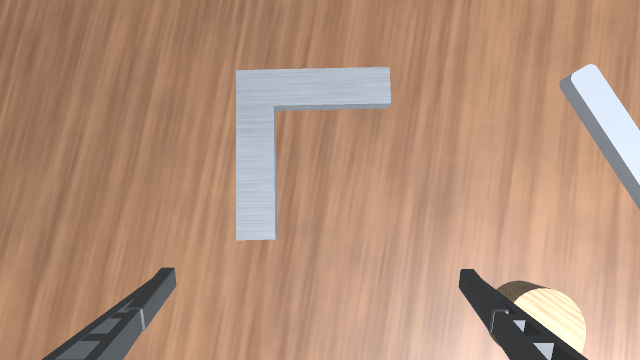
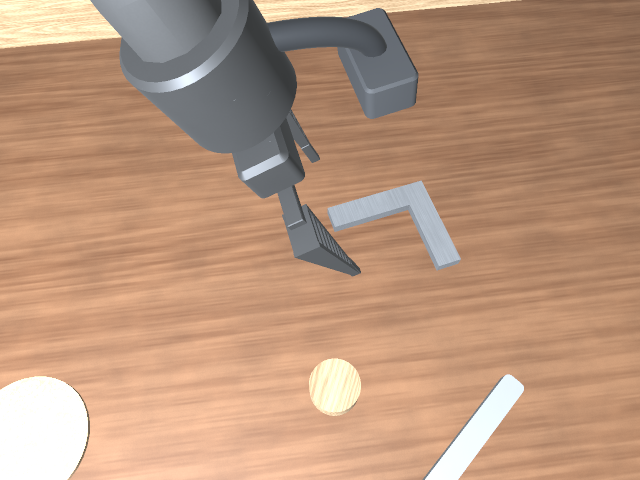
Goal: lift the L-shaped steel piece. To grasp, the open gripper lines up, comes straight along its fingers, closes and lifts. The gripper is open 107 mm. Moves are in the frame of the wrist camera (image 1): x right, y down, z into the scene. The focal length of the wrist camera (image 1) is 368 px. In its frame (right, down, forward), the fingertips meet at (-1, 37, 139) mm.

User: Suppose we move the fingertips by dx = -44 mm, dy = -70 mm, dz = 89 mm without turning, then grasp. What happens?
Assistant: It's held firmly, and lifts cleanly.
